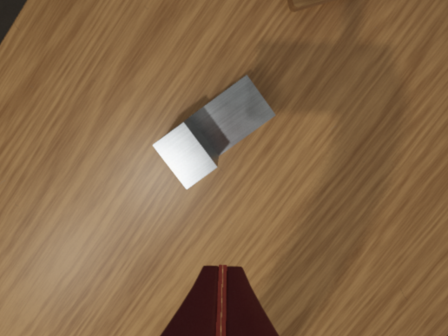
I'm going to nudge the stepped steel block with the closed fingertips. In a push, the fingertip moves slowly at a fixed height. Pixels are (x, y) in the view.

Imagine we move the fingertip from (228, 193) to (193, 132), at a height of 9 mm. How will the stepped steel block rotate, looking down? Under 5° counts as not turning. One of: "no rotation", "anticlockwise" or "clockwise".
clockwise
